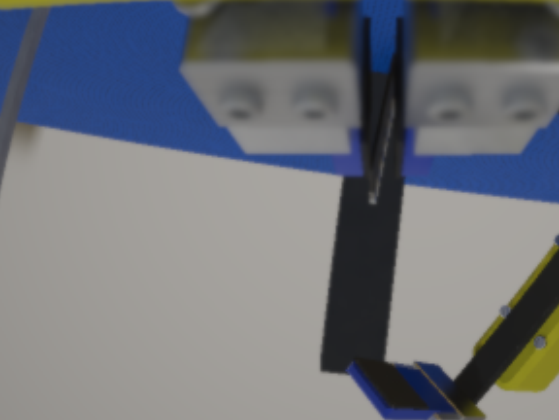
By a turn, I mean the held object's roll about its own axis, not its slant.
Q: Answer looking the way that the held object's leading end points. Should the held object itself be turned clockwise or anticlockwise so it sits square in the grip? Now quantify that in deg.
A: anticlockwise, 11 degrees

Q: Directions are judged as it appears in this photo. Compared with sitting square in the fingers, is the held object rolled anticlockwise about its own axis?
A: no

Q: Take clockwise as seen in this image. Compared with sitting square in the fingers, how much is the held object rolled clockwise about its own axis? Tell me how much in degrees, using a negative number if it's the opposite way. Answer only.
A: 11

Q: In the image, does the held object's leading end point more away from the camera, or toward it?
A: away

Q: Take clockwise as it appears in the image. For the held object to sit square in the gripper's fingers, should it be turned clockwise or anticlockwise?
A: anticlockwise
